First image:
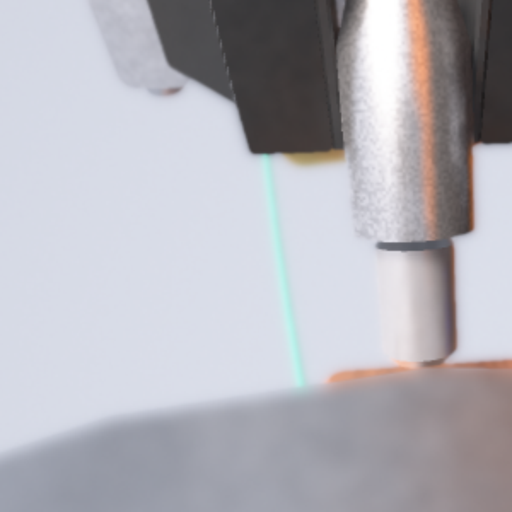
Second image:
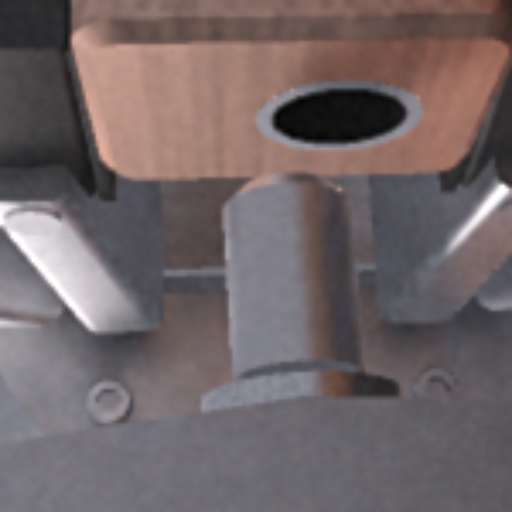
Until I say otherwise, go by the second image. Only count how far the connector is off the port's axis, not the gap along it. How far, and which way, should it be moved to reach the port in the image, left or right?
4 mm right
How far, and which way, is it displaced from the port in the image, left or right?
4 mm left
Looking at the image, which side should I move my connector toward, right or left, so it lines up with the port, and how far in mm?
Right, 4 mm
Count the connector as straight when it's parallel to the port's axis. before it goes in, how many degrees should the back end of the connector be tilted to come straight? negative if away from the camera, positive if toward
-2°
